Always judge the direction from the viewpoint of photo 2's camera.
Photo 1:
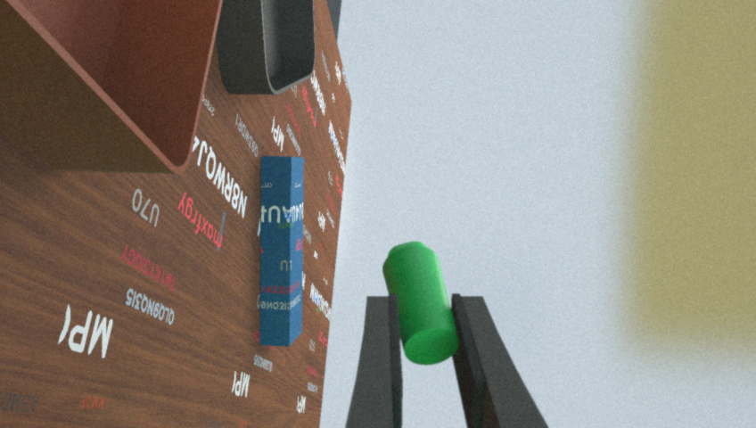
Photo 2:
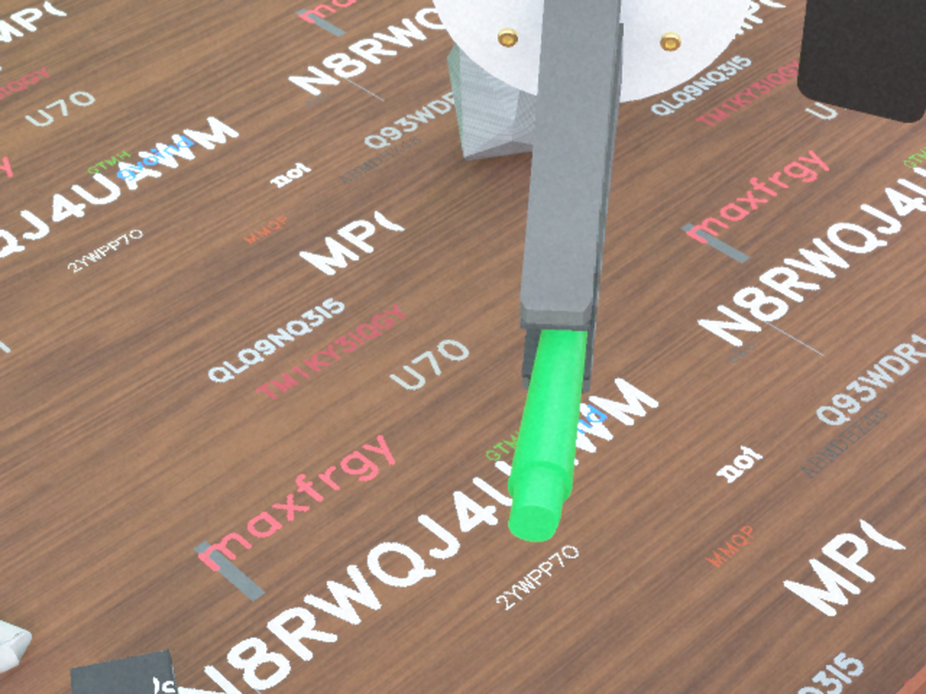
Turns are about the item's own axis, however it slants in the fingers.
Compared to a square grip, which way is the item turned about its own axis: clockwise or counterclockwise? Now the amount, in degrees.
14° clockwise
